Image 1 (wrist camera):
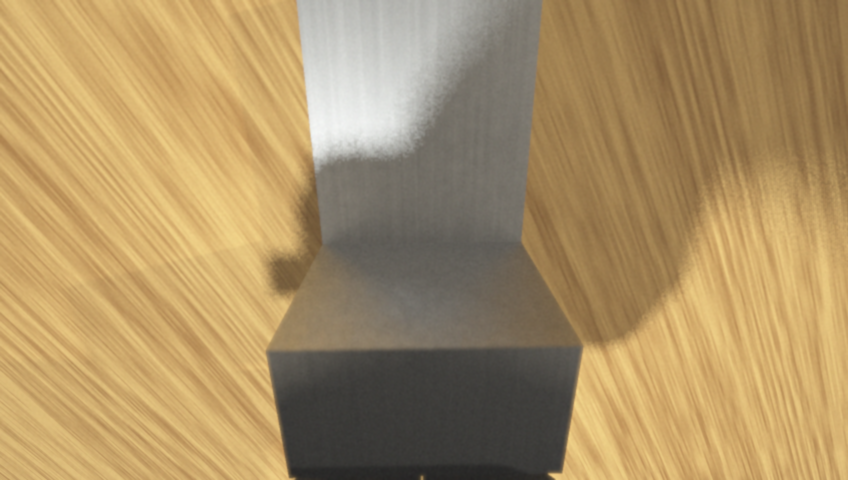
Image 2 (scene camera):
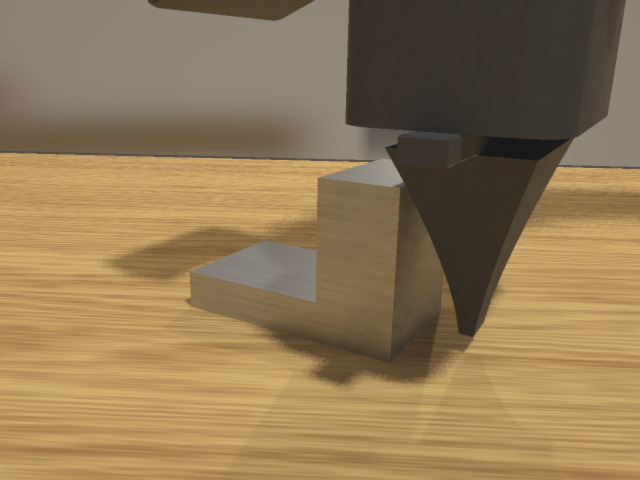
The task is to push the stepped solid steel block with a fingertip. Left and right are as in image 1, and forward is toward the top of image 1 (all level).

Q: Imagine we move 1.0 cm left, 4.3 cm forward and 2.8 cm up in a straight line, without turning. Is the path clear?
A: No.
